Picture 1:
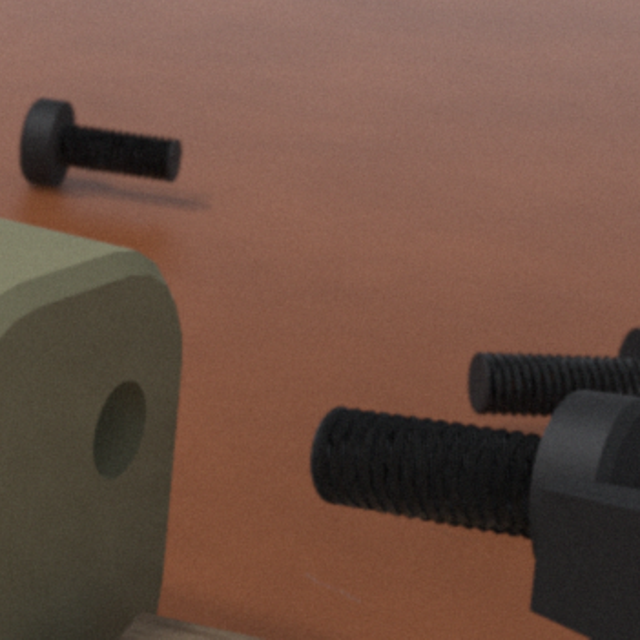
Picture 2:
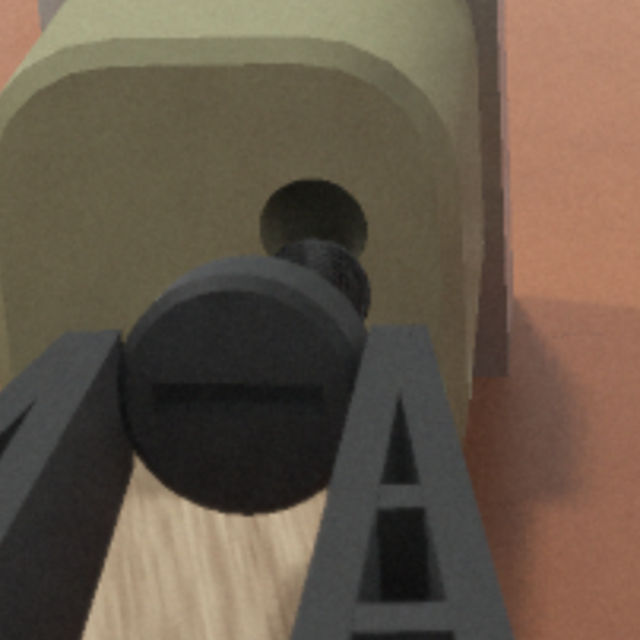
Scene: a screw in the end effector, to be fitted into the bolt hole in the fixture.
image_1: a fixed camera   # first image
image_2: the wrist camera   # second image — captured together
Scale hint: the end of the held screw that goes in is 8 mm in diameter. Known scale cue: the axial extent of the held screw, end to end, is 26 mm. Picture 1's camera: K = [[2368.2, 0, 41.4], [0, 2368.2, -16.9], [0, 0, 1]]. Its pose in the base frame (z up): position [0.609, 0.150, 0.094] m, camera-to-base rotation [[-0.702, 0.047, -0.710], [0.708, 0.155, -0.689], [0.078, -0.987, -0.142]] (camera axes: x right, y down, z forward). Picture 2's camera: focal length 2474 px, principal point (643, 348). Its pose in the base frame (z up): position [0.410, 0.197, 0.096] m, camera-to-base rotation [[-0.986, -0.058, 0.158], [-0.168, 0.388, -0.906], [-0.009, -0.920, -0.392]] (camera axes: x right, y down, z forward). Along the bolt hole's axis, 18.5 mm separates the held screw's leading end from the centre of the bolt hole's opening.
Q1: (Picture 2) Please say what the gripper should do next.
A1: Swing the screw's back end 7° right and 6° away from the camera, pivoting on its tip. Move the screw 0.0014 m left and 0.0027 m away from the camera. Then guide it straight in.
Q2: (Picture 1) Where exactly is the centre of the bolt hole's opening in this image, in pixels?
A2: (120, 429)
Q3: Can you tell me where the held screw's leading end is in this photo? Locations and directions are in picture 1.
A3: (333, 454)
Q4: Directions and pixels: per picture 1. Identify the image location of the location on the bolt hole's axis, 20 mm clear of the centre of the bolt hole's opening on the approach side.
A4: (336, 491)
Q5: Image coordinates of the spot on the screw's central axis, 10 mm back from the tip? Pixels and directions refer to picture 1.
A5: (446, 472)
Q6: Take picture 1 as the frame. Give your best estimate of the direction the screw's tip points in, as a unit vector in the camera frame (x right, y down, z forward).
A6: [-0.79, -0.02, 0.62]
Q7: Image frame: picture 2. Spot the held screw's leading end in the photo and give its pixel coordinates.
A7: (317, 292)
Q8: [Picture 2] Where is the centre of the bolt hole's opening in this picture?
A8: (313, 229)
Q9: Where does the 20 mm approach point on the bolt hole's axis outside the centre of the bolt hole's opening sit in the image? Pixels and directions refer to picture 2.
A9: (285, 329)
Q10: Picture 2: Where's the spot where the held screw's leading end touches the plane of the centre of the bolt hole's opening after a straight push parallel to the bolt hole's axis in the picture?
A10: (339, 203)
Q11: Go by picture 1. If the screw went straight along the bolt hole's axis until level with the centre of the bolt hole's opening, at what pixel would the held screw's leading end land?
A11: (135, 399)
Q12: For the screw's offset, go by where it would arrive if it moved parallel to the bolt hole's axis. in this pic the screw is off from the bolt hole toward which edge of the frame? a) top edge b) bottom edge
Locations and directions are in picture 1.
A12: a
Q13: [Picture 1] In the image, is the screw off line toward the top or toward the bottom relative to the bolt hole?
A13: Toward the top
